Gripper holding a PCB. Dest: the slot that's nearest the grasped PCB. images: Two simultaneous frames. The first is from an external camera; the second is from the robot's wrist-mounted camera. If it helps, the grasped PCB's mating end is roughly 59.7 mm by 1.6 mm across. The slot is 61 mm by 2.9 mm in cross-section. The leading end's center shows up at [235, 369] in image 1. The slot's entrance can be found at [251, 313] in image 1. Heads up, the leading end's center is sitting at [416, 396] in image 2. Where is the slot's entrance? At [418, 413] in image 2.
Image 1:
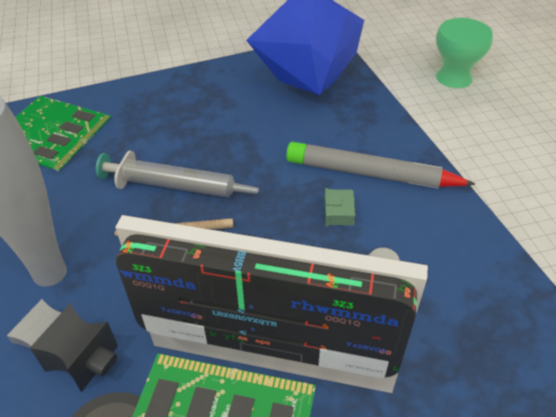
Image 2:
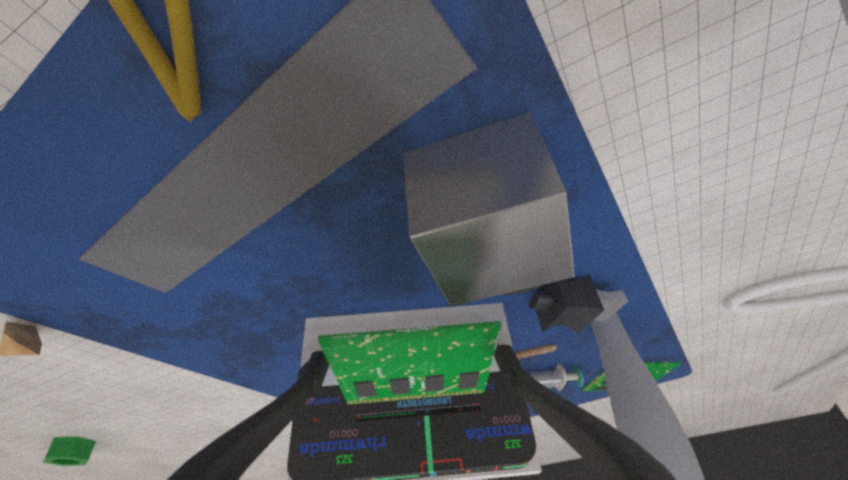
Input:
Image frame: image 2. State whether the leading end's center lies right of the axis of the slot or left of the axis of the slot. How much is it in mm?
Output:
0 mm
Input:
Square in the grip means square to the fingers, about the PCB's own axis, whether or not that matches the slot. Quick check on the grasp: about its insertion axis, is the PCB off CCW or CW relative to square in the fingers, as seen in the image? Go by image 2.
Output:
CCW
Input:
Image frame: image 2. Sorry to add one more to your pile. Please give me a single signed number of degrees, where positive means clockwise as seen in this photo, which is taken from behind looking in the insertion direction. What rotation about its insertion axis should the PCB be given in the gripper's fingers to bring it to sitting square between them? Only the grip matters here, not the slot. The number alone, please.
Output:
2.2
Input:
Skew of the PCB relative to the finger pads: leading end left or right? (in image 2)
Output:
Right
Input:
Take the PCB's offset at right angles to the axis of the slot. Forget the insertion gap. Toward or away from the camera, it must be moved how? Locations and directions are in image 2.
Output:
Away from the camera
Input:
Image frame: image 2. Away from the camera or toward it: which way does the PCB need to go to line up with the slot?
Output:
away
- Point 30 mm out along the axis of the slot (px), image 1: [231, 382]
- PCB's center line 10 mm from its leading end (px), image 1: [227, 394]
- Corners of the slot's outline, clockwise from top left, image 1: [178, 297], [328, 325], [327, 329], [179, 301]
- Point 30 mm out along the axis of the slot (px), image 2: [416, 390]
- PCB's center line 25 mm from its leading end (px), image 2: [414, 374]
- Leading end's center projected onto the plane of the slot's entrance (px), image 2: [418, 414]
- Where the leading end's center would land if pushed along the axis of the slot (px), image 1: [251, 312]
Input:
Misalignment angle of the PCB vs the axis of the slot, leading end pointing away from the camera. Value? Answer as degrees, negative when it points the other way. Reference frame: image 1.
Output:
0.0
